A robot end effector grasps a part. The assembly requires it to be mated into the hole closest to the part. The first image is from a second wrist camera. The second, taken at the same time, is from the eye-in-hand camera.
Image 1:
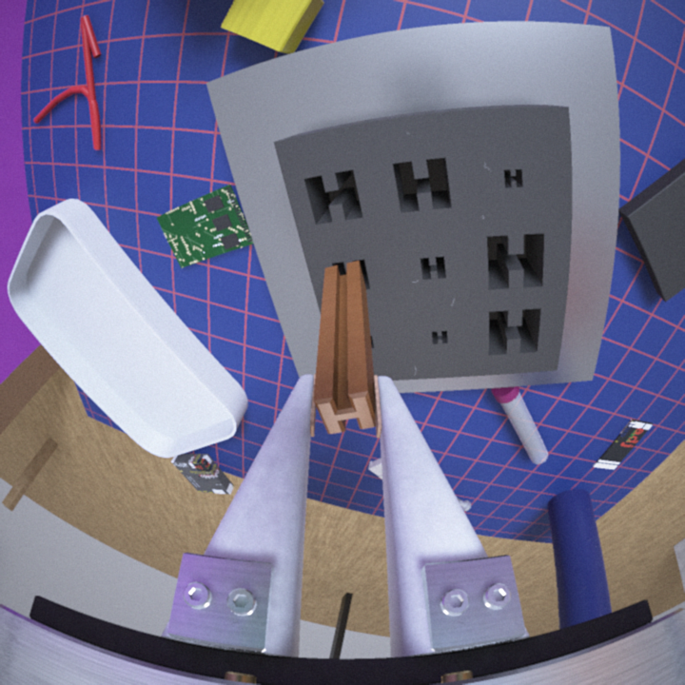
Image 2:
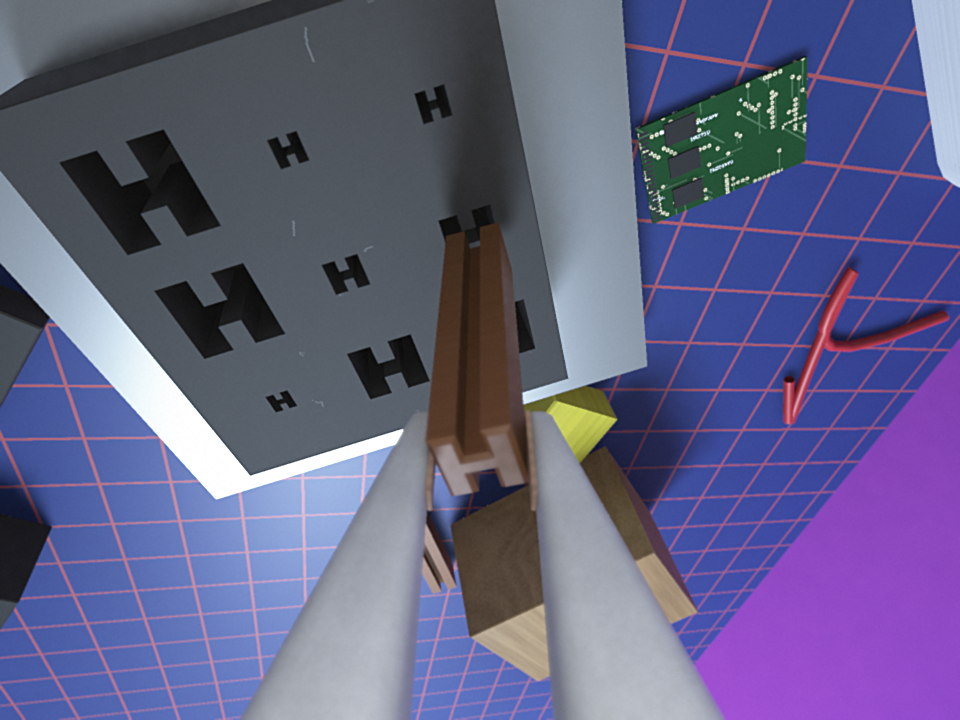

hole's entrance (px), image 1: [351, 276]
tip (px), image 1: [346, 277]
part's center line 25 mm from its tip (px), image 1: [346, 306]
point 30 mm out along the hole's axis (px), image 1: [339, 307]
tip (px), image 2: [479, 251]
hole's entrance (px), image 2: [470, 236]
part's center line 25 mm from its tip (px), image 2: [479, 296]
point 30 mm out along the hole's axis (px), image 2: [490, 288]
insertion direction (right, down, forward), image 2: [-0.18, -0.62, 0.76]
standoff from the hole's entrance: 6 mm
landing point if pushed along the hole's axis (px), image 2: [475, 241]
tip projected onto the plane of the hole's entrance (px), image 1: [348, 272]
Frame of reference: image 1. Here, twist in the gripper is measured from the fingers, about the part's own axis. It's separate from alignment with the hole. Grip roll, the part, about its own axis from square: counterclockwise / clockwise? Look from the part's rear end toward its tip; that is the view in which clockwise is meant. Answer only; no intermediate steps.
counterclockwise
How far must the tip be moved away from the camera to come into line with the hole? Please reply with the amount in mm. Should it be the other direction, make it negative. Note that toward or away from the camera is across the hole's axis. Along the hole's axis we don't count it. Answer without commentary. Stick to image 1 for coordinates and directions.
1
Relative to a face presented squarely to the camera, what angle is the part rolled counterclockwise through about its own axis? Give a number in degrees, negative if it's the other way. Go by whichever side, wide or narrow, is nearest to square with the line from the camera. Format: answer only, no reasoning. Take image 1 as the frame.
13
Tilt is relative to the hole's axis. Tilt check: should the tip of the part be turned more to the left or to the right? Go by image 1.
right
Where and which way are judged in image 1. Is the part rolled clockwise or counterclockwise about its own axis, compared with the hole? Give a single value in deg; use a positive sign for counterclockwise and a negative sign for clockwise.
2
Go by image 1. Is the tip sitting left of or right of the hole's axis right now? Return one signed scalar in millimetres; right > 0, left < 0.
-2
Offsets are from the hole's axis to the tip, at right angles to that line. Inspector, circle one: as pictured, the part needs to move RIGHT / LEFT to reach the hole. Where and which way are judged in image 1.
Right
